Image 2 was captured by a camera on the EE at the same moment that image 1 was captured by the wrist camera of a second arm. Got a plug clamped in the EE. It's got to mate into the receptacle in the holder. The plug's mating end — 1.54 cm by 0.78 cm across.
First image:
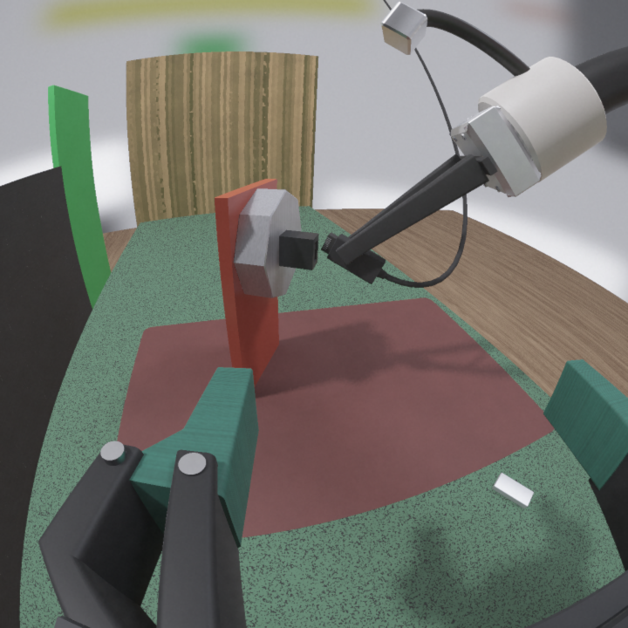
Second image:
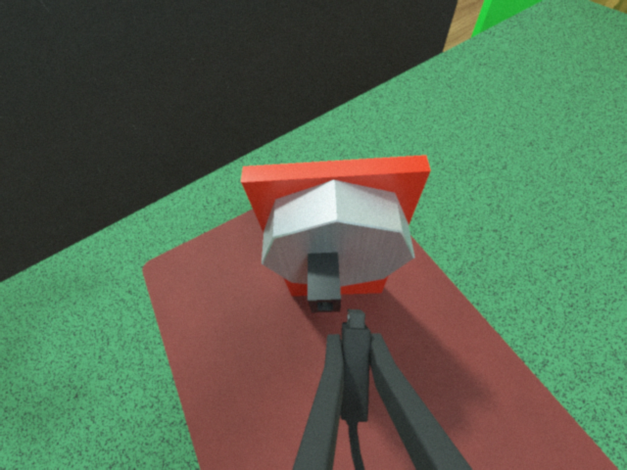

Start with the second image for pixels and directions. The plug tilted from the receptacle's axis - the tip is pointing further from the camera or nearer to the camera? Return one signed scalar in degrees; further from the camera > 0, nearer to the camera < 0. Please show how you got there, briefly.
If it were straight, the plug would be seen about 75° from end-on
It's seen about 97° from end-on
Its rear end leans 97 - 75 = 22° further from the camera, so its tip points nearer to the camera
So: -22
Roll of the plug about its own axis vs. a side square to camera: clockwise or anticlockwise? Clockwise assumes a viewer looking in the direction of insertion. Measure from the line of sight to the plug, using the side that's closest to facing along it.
Clockwise
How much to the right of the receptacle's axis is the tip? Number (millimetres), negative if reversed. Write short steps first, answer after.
Tip at (356, 311), receptacle at (325, 306)
Gap along the axis ≈ 4.3 mm
Pushed straight in, it lands at (355, 303)
Its miss has a component of 30.3 px to the right
Scale that way ≈ 1.87 px/mm
Offset = 30.3 / 1.87 = 16.2 mm
So: 16.2
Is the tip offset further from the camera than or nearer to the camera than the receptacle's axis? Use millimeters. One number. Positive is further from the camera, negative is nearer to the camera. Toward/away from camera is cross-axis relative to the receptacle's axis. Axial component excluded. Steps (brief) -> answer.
The second image: tip at (356, 311), receptacle at (325, 306)
The first image: tip at (325, 241), receptacle at (315, 251)
Let g be the gap along the axis, d the offset away from the second image's camera, and s the offset to the right in the second image
s ≈ 16.2 mm
In the second image it looks 2.9 mm out along the axis: 0.96 g + 0.27 d - 0.01 s = 2.9
In the first image it looks -9.5 mm across the axis (down is positive): 0.93 d - 0.38 s = -9.5
Solving: g = 4.2 mm, d = -3.6 mm
So: -3.6
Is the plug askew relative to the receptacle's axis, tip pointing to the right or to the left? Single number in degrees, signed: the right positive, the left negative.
6
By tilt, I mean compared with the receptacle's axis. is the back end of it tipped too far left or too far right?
left
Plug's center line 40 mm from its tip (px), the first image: (369, 266)
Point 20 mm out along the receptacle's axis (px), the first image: (341, 254)
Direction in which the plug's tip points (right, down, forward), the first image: [-0.85, -0.52, 0.05]
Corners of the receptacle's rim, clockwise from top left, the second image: (316, 302), (332, 301), (333, 310), (318, 310)
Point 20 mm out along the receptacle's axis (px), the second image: (326, 345)
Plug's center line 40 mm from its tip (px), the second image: (353, 392)
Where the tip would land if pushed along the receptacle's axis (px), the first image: (320, 240)
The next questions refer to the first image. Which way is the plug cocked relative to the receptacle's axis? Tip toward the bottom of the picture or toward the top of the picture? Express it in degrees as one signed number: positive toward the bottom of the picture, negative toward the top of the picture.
-23
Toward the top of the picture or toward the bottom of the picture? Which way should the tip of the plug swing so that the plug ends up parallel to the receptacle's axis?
Down
